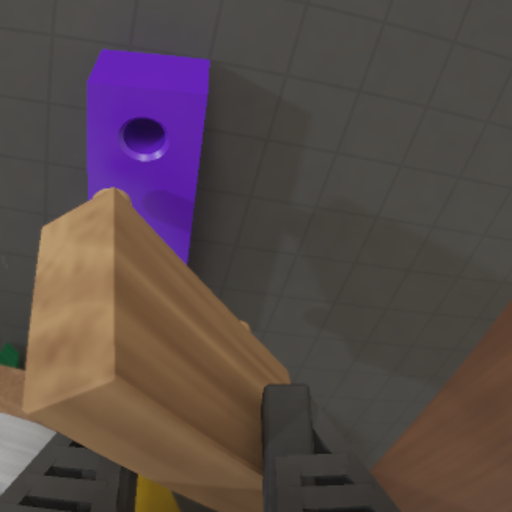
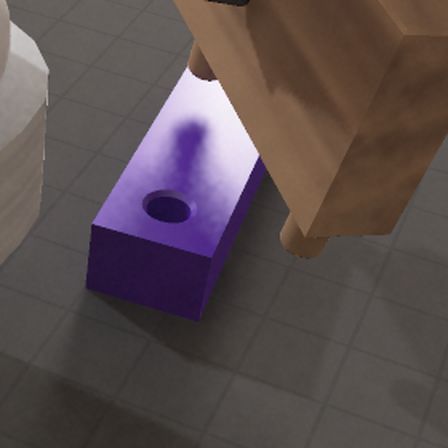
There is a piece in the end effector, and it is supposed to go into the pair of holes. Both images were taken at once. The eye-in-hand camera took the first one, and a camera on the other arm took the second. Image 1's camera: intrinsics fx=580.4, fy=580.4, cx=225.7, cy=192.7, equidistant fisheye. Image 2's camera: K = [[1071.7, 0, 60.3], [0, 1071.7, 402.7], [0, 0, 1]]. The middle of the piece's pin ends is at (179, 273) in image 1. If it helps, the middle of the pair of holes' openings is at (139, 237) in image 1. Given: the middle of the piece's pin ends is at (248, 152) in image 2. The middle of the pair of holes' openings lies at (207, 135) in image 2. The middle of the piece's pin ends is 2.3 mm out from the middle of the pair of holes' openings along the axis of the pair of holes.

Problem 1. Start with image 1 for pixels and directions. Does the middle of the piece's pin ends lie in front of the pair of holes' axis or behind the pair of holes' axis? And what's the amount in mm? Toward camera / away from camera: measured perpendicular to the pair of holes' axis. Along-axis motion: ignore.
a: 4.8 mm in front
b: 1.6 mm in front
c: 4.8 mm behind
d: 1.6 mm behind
c

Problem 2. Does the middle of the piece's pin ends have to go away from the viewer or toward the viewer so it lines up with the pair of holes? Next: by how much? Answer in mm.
4.8 mm toward

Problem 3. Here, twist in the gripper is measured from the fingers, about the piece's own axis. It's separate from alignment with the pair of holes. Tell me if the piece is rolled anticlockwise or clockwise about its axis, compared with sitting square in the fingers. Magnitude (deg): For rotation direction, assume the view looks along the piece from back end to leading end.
29° anticlockwise

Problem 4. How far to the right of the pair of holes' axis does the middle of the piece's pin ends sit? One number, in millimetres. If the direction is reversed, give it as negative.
7.5

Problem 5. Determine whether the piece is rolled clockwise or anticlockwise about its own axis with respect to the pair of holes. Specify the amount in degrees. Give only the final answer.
36° anticlockwise

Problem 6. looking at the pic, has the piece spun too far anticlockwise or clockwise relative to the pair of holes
anticlockwise
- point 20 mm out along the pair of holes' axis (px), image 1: (123, 332)
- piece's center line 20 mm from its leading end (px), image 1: (191, 372)
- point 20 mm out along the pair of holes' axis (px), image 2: (230, 8)
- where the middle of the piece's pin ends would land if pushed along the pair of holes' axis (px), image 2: (245, 165)
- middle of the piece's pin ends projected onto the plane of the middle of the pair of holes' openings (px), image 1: (180, 263)

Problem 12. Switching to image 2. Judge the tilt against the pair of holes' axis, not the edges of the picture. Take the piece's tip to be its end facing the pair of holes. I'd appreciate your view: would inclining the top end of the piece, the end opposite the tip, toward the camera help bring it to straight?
No

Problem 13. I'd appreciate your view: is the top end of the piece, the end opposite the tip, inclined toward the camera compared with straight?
Yes
